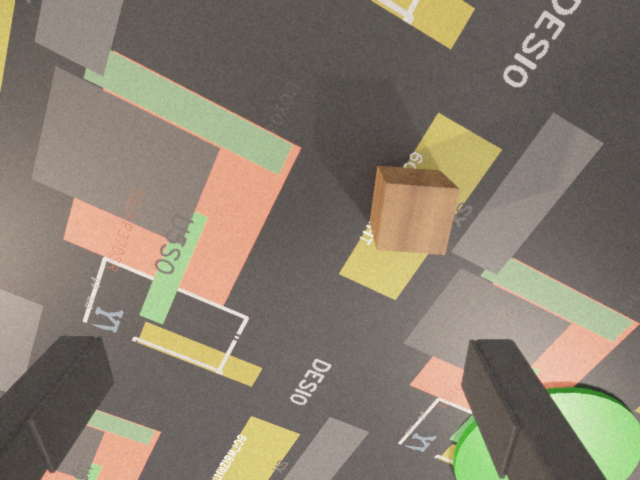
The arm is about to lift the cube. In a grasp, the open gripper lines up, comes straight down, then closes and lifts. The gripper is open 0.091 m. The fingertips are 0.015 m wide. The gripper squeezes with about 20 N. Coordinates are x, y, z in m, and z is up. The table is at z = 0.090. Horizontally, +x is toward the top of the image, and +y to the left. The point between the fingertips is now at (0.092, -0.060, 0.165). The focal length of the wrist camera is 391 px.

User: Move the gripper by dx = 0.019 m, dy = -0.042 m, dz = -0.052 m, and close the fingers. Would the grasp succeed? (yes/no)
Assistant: yes

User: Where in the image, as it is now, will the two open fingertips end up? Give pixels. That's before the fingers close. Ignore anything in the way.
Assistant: (288, 217) and (544, 218)

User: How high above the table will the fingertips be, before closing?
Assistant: 0.022 m
